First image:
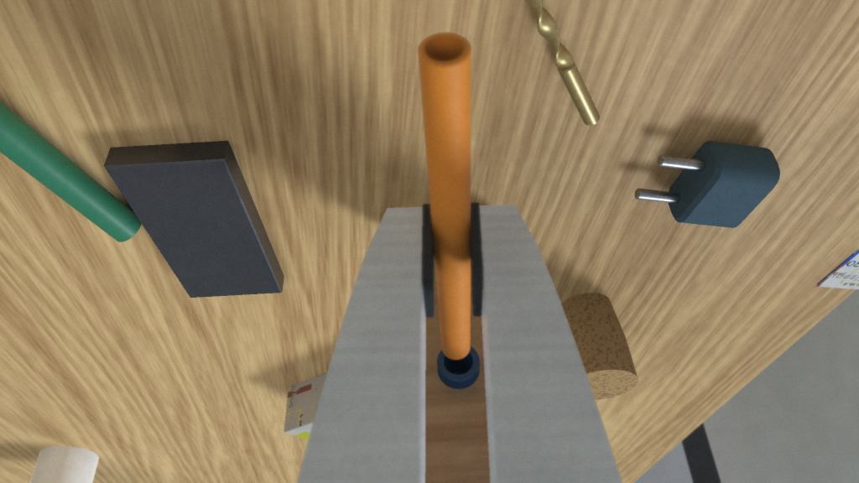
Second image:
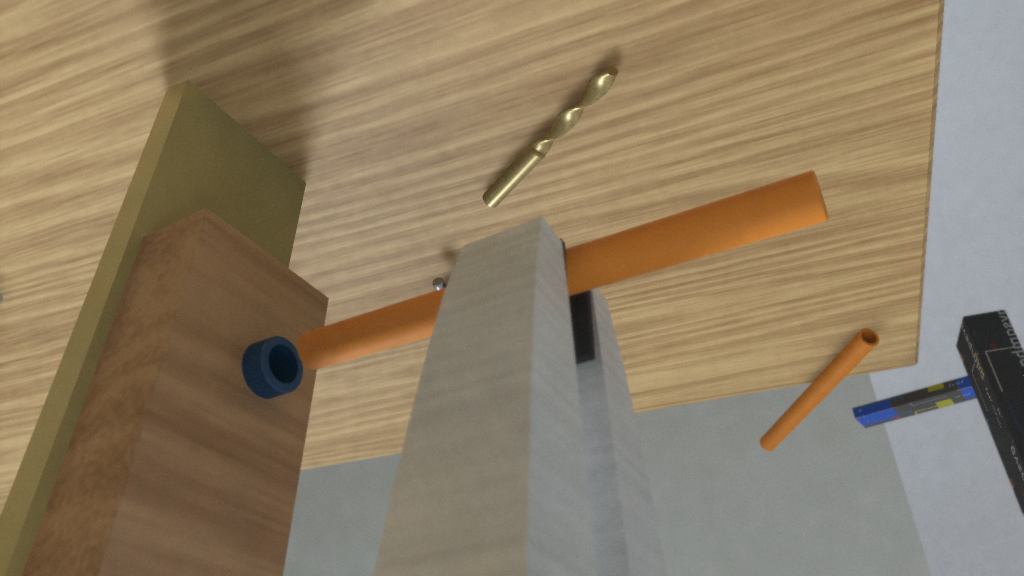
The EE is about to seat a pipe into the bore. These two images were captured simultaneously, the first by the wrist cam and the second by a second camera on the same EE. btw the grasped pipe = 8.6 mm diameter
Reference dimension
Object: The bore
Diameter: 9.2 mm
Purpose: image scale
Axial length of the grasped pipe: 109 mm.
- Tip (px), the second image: [311, 350]
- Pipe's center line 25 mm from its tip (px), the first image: [454, 305]
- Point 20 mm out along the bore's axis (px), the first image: [457, 329]
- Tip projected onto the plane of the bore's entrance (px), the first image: [456, 359]
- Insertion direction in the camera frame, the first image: [0.05, 0.60, 0.80]
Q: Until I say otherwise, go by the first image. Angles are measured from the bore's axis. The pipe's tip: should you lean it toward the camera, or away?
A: toward
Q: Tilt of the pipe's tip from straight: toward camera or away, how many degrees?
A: Away, 2°
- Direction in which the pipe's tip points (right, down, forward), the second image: [-0.87, 0.27, 0.42]
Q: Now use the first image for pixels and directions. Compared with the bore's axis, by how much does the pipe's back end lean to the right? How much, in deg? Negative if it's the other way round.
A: 0
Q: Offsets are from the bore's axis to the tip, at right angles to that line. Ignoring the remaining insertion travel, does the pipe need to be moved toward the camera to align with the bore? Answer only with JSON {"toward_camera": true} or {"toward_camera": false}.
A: {"toward_camera": true}
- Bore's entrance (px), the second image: [283, 363]
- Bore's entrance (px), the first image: [458, 361]
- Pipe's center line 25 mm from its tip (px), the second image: [402, 322]
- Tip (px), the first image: [455, 346]
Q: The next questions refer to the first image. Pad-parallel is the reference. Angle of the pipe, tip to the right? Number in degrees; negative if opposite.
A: 0
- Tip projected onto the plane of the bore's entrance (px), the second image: [282, 360]
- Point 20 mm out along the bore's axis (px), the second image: [353, 341]
